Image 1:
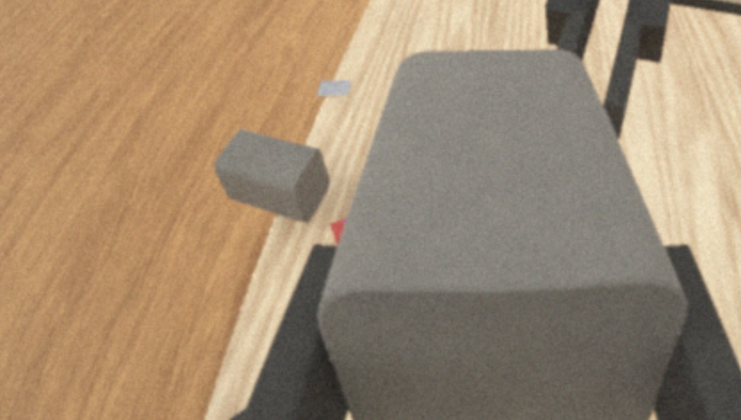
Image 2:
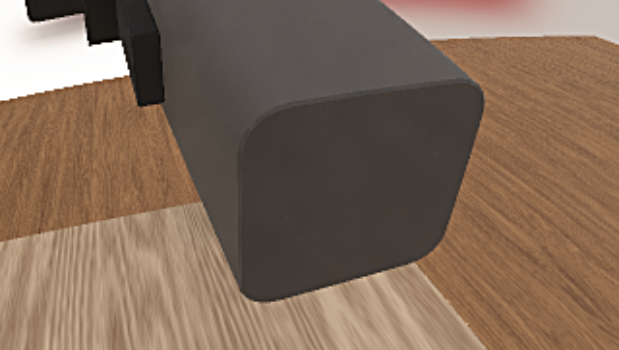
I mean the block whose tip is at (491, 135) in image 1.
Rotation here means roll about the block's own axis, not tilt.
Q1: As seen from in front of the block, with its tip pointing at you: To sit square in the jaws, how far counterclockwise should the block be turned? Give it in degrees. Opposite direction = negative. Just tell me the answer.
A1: 0
